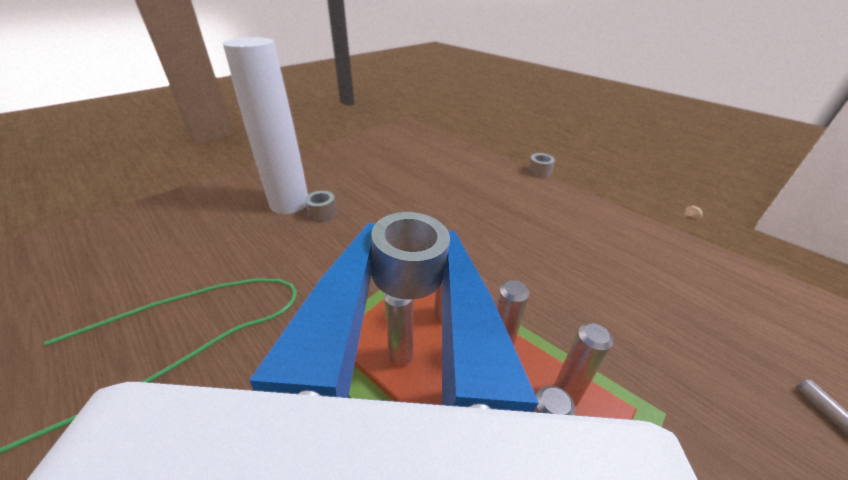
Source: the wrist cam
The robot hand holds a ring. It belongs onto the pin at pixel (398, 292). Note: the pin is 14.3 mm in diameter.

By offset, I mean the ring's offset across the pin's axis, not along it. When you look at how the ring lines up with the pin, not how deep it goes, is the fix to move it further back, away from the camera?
Yes

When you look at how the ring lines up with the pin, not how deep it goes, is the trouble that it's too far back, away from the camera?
No

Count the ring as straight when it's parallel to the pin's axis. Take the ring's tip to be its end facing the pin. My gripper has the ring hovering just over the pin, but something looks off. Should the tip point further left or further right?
Further right.

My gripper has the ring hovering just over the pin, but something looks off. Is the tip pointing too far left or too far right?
Too far left.

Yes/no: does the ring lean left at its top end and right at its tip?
no

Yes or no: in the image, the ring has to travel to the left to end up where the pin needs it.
Yes

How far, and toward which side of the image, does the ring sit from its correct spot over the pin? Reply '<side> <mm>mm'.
right 4mm
